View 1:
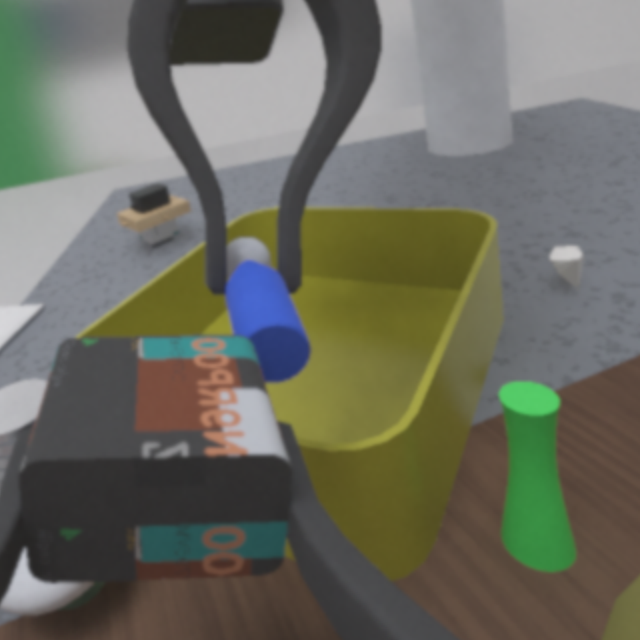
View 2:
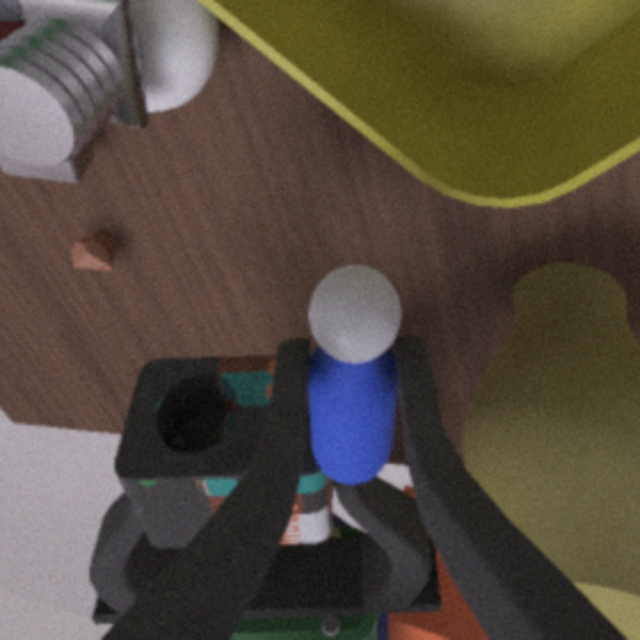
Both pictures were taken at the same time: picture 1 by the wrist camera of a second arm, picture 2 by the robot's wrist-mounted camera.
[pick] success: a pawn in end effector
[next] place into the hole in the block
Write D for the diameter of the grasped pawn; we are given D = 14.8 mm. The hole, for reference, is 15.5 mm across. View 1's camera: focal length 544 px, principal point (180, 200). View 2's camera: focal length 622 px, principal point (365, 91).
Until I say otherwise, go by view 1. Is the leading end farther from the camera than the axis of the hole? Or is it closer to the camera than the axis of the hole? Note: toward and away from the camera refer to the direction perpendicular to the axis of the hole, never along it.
closer
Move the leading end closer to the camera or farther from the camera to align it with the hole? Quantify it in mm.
farther, 2.5 mm
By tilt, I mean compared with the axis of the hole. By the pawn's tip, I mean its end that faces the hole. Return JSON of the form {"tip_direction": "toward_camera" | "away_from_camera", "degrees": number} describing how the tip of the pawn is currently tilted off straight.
{"tip_direction": "away_from_camera", "degrees": 2.2}
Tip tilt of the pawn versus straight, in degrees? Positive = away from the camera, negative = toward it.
+2.2°
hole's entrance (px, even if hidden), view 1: (127, 387)
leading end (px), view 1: (274, 354)
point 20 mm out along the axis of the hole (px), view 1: (131, 333)
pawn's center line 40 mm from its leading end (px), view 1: (246, 264)
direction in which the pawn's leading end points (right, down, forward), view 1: [0.03, 0.34, -0.94]
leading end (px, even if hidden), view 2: (352, 441)
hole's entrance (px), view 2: (197, 411)
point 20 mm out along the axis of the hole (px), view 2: (180, 353)
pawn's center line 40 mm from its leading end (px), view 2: (354, 320)
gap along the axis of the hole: 0.5 mm
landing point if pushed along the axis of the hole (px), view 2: (352, 442)
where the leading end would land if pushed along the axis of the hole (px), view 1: (275, 356)
